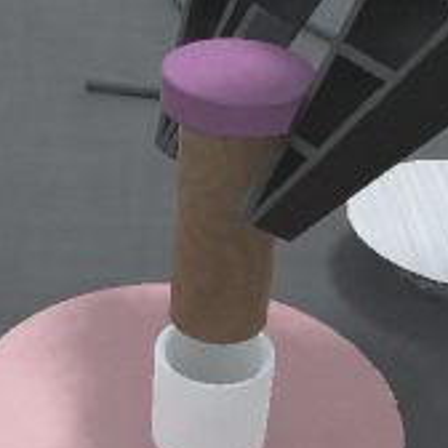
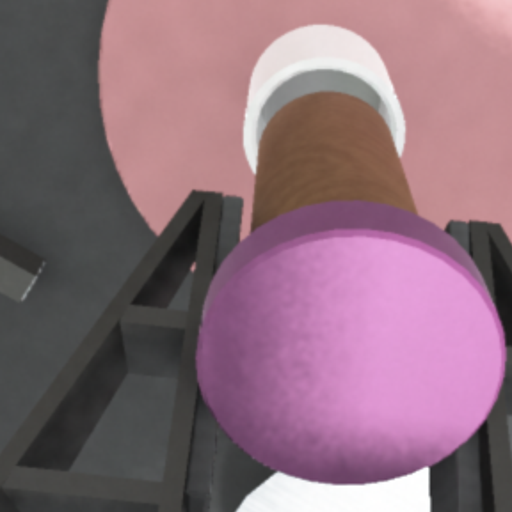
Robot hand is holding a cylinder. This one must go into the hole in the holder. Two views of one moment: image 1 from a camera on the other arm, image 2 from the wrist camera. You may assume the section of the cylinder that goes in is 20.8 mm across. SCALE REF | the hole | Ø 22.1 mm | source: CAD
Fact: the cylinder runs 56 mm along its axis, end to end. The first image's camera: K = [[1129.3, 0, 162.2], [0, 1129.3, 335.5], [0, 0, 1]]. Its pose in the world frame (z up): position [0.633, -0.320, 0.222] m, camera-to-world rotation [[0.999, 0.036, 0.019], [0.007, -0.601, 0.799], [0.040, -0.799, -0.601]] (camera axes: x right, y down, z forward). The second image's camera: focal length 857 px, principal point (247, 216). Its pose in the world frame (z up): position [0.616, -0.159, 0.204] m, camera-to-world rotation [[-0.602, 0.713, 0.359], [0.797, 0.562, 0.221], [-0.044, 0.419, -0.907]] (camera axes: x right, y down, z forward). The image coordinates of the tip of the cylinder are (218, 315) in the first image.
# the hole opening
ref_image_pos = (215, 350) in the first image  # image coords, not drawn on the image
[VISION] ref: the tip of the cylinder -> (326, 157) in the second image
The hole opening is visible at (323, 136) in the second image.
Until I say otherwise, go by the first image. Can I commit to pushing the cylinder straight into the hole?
Yes. It's lined up and straight, so push it straight in.
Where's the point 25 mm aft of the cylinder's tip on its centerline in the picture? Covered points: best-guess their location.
(226, 213)
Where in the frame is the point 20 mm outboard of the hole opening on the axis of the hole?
(221, 273)
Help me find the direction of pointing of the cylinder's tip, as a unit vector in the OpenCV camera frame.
[-0.04, 0.80, 0.60]
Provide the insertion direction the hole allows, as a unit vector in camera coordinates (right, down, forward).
[-0.04, 0.80, 0.60]
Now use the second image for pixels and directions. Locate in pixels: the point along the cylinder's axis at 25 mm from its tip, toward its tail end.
(333, 228)
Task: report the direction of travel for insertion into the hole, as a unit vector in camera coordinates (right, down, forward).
[0.04, -0.42, 0.91]
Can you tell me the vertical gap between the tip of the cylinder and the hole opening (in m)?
0.0095
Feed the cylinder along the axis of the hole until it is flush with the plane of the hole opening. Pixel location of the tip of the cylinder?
(323, 136)
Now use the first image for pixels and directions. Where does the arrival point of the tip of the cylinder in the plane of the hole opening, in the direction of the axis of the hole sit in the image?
(215, 350)
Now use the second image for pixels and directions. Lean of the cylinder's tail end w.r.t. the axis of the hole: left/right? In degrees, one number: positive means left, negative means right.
0
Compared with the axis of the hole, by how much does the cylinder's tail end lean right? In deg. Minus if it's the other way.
0
